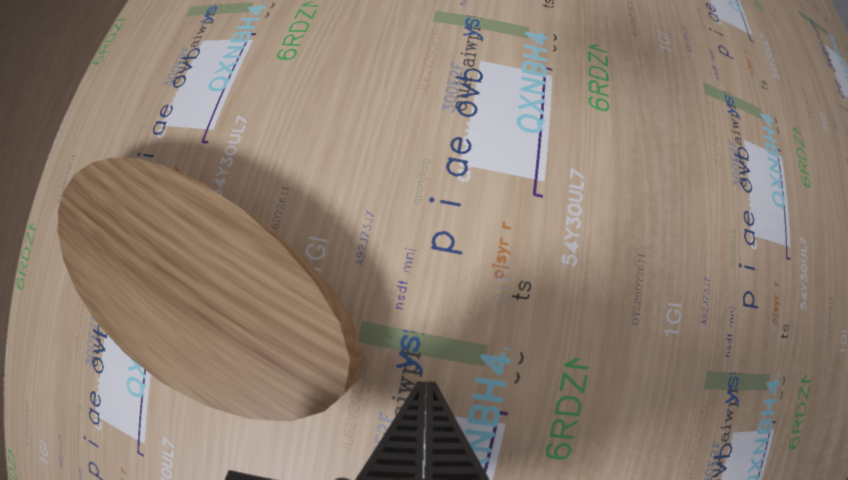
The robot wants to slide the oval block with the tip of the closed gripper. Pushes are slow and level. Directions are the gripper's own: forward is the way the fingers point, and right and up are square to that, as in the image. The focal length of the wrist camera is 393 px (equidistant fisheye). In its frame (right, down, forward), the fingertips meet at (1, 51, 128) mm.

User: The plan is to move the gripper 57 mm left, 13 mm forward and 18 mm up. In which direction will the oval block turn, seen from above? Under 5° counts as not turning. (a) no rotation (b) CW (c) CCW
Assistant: a
